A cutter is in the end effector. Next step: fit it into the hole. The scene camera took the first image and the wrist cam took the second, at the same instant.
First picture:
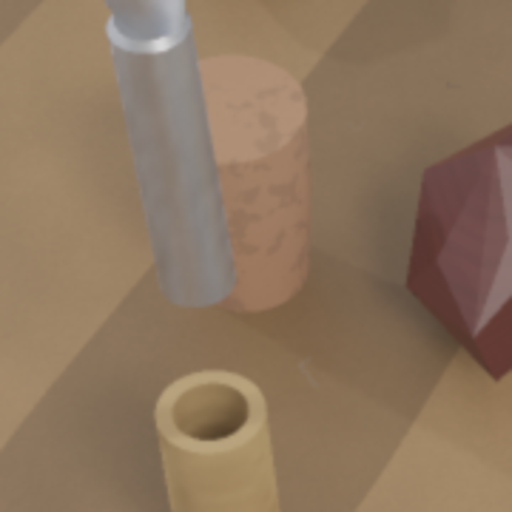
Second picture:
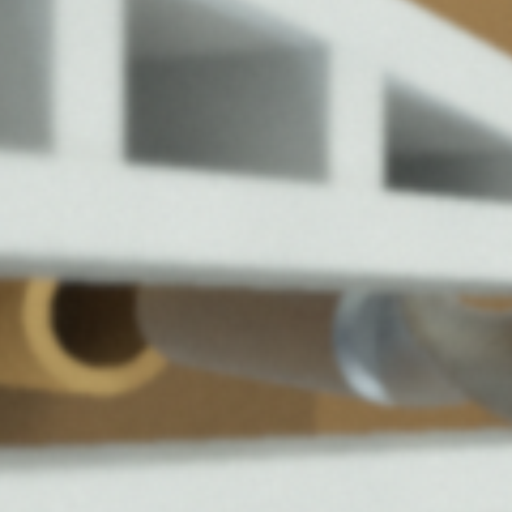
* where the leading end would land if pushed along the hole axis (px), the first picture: (217, 410)
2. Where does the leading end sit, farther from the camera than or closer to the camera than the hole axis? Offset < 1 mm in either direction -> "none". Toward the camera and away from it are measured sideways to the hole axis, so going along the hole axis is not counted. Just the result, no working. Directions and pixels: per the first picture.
none
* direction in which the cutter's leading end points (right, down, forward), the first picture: [-0.02, 0.59, 0.81]
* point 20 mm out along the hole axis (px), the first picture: (194, 304)
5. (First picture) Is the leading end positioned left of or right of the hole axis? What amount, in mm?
right, 0.9 mm
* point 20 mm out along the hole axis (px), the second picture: (183, 314)
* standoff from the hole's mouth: 23.2 mm
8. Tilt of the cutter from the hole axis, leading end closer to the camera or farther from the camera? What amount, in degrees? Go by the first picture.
closer, 2 deg
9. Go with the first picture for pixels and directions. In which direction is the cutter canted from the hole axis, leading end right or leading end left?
right
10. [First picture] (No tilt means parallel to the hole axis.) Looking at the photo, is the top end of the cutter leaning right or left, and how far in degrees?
Left, 2°
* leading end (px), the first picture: (198, 285)
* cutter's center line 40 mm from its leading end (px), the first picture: (150, 33)
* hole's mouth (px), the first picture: (210, 411)
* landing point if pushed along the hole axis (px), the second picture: (98, 305)
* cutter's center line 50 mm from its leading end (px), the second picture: (458, 340)
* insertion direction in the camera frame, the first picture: [-0.05, 0.57, 0.82]
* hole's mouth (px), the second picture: (104, 313)
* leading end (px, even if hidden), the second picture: (190, 305)
